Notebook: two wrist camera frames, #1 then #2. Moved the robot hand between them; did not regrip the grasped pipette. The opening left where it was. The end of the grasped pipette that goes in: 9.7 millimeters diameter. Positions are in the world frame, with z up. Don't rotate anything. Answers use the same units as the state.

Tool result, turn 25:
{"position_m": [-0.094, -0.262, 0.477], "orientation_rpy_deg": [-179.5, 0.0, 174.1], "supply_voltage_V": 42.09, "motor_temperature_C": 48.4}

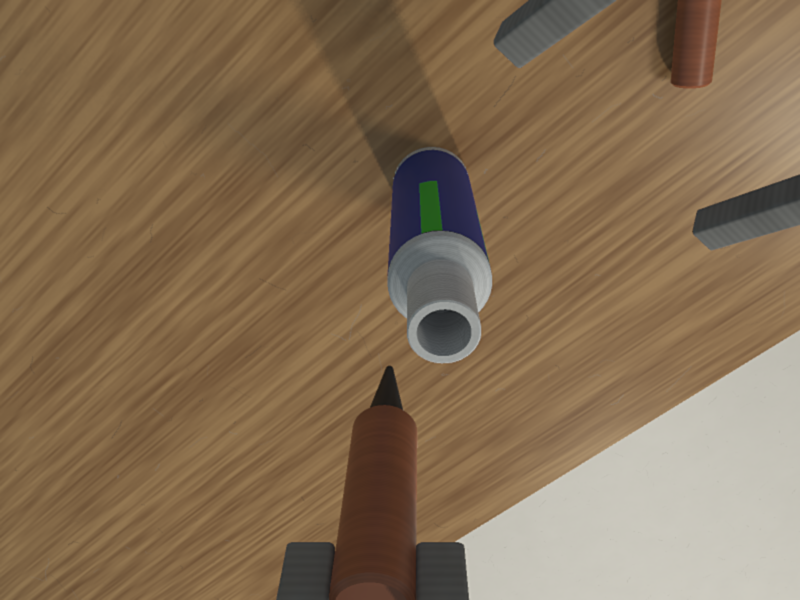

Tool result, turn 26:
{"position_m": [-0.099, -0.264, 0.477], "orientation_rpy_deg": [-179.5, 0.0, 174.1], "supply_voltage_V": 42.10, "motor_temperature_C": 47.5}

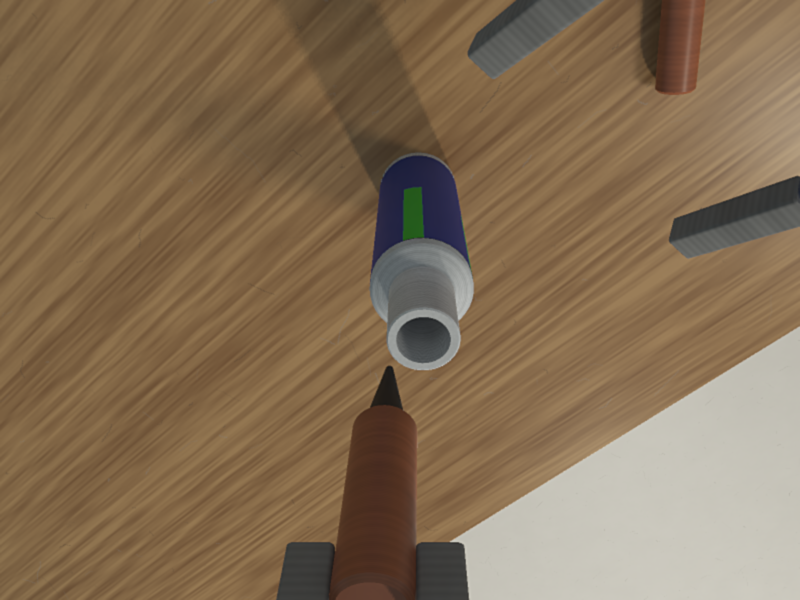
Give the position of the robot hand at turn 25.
[-0.094, -0.262, 0.477]
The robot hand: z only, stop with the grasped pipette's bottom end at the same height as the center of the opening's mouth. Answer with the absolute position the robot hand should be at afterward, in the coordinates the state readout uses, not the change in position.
[-0.099, -0.264, 0.466]
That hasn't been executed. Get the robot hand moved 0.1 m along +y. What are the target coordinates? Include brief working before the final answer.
Now at [-0.099, -0.264, 0.477]
Move by [0.000, 0.100, 0.000]
x: -0.099 + 0.000 = -0.099
y: -0.264 + 0.100 = -0.164
z: 0.477 + 0.000 = 0.477
Answer: [-0.099, -0.164, 0.477]
